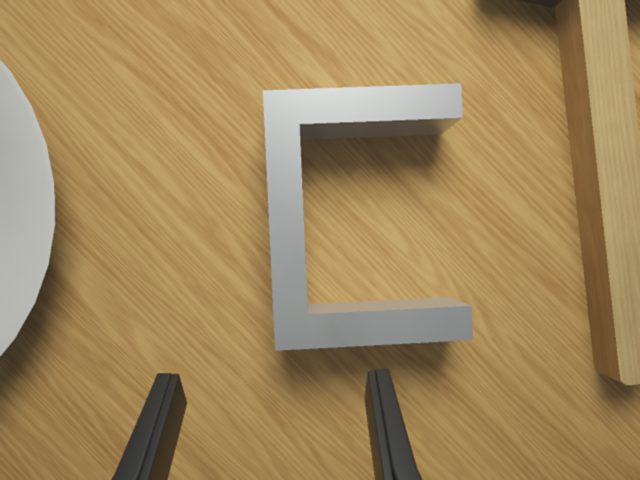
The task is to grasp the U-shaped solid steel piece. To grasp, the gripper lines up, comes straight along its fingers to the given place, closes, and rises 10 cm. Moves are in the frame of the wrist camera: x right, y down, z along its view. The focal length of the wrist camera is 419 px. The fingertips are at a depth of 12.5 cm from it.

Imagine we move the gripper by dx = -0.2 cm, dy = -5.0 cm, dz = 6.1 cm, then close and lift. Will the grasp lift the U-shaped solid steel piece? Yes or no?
Yes

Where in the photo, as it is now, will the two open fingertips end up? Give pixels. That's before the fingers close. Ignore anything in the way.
[224, 225] and [345, 224]
